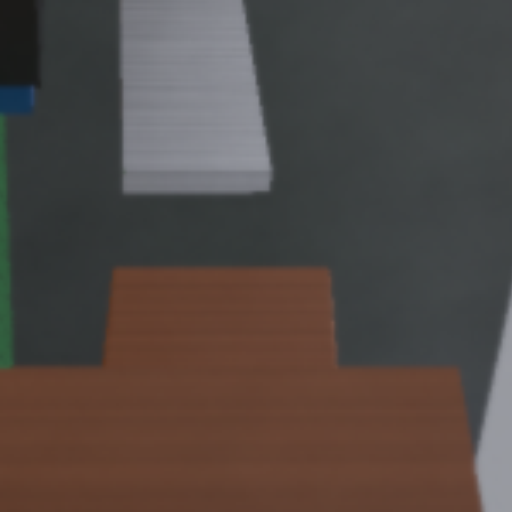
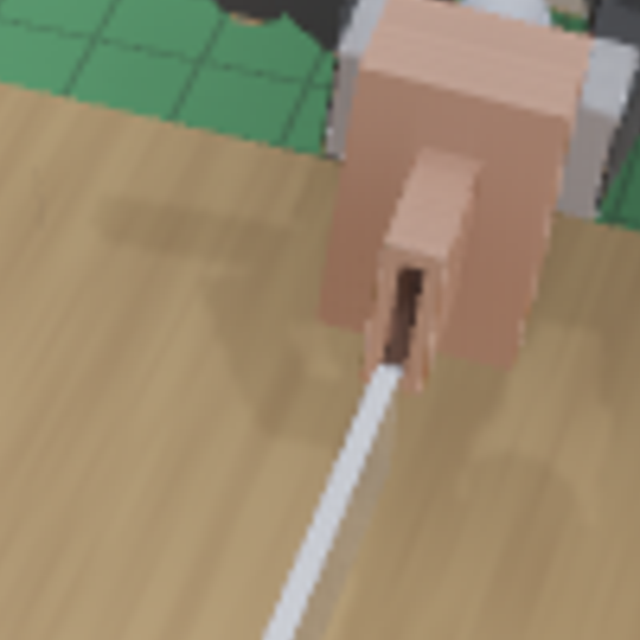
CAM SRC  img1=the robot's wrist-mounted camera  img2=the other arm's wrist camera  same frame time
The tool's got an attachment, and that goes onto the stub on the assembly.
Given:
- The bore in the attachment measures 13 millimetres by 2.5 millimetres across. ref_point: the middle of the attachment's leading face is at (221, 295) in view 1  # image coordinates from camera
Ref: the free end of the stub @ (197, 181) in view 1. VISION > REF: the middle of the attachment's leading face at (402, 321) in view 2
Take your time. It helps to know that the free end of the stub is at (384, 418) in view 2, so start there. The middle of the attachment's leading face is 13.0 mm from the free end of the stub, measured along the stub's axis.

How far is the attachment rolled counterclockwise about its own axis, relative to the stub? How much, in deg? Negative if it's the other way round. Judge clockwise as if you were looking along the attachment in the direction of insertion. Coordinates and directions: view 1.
3.3
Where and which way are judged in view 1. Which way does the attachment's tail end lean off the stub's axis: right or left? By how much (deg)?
4.8° left
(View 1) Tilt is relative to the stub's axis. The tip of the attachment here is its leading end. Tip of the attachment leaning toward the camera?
Yes
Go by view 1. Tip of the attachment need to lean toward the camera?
No
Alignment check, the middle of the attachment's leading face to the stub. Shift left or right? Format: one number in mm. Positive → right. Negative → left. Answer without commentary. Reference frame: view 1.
-1
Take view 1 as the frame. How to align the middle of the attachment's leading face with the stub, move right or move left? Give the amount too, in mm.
1 mm left
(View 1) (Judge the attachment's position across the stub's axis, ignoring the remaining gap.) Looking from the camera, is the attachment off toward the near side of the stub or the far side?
Far side
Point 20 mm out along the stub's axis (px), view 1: (212, 341)
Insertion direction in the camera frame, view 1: [-0.10, -0.53, 0.84]
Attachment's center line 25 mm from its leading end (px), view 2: (450, 188)
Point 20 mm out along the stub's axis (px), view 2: (435, 292)
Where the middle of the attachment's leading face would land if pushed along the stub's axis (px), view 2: (368, 404)
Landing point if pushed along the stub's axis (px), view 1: (211, 197)
